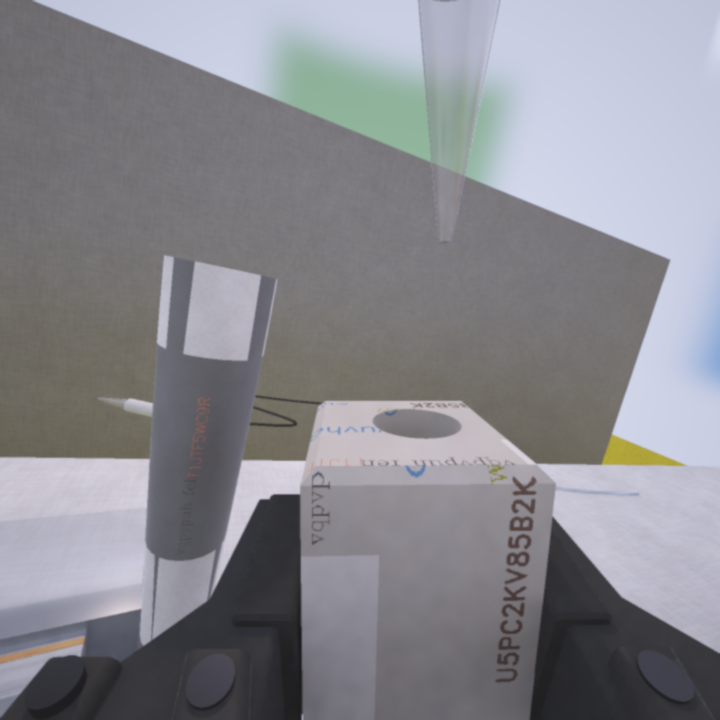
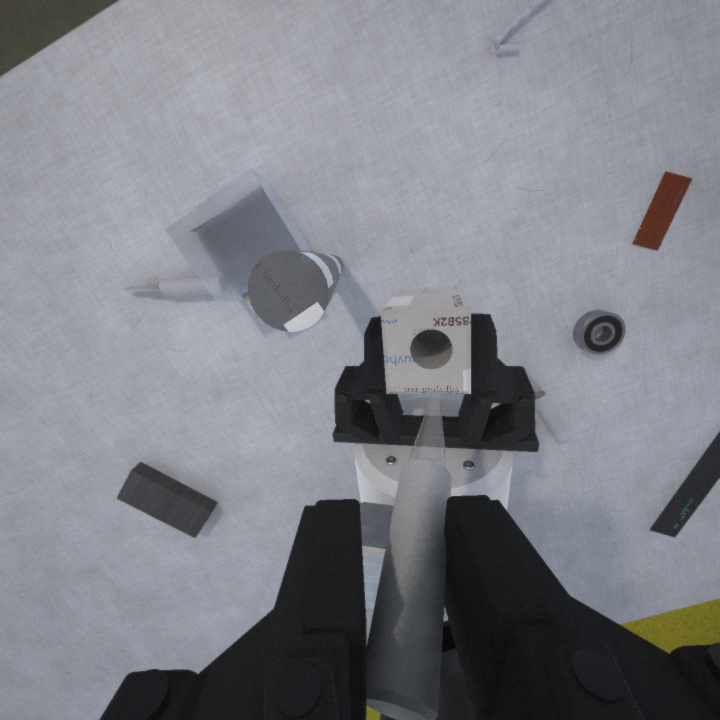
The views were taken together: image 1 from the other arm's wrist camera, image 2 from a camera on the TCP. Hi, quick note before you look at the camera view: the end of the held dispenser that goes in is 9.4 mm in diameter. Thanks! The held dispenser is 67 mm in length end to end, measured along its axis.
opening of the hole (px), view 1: (416,422)
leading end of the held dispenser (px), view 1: (444,242)
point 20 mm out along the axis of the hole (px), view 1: (421,302)
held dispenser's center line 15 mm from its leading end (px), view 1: (452,116)
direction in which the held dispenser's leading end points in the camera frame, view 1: [0.05, 0.88, 0.46]
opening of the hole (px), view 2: (431,349)
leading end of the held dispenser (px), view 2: (436,393)
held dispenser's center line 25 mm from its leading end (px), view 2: (427,464)
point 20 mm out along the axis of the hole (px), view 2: (429,368)
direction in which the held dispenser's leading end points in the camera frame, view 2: [0.25, -0.59, 0.77]
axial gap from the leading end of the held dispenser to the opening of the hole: 28 mm
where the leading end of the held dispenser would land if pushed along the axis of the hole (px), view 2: (437,362)
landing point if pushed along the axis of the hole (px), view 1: (434,432)
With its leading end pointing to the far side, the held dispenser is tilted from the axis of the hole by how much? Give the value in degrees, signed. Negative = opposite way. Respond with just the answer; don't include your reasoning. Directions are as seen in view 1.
19
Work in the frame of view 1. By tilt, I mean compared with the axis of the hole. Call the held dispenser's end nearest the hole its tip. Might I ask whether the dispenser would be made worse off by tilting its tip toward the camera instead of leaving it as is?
No
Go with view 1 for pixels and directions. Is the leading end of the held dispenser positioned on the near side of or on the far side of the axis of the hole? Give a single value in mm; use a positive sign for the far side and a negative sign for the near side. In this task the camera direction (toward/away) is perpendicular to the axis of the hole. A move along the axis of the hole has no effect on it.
-4
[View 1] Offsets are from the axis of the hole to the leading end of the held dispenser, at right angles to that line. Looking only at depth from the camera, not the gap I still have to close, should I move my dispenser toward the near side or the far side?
Toward the far side.
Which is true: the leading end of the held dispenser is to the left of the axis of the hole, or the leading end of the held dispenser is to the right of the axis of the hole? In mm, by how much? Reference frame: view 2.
2 mm right
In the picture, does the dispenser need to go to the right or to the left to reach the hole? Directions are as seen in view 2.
It needs to go to the left.
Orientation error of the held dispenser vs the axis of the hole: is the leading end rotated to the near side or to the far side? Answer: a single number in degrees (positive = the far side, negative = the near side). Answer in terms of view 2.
-19
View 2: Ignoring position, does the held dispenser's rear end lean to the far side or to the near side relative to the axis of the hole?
far side
